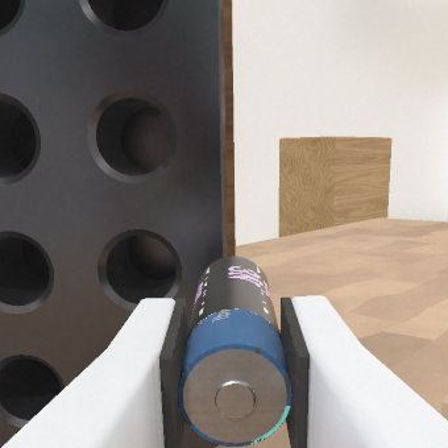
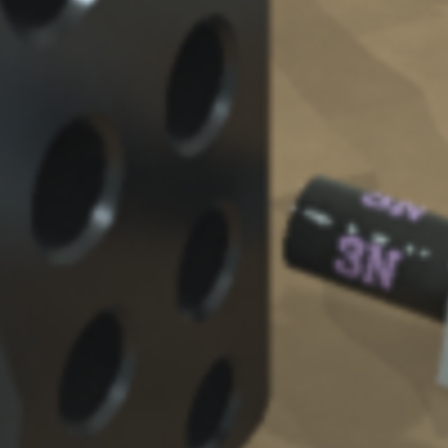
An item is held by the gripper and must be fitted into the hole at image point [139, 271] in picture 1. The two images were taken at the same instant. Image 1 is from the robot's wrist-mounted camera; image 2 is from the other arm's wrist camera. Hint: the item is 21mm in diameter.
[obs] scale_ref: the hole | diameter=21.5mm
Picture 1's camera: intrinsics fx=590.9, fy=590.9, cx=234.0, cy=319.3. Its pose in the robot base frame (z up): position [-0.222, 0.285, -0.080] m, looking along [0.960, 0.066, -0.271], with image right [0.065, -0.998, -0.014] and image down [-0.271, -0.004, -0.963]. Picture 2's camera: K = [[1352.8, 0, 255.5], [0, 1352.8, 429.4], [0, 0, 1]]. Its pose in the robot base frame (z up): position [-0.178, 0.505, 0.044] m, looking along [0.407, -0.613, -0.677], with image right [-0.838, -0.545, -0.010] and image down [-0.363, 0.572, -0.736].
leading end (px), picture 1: (233, 290)
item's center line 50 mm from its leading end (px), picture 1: (234, 355)
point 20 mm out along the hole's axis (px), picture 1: (128, 285)
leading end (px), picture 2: (304, 221)
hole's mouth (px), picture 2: (210, 262)
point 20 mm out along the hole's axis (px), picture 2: (298, 291)
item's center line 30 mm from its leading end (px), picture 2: (433, 266)
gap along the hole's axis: 6.3 mm
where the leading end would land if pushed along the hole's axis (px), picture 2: (278, 213)
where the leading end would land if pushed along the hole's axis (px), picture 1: (233, 286)
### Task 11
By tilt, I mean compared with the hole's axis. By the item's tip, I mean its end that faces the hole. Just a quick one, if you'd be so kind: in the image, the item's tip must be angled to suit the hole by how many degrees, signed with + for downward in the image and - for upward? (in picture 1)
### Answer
+3°
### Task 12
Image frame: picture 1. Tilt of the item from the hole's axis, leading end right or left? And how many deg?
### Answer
left, 1 degree
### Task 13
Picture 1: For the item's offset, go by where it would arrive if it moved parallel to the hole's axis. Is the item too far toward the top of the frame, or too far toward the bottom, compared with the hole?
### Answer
Too far toward the bottom
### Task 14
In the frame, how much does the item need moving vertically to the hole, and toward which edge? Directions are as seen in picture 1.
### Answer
4.5 mm, toward the top edge
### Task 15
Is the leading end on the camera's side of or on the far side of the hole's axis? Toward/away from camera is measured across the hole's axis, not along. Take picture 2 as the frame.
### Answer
far side
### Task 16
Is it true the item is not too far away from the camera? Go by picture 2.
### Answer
No
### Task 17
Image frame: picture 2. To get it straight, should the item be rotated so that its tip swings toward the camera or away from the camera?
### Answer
Away from the camera
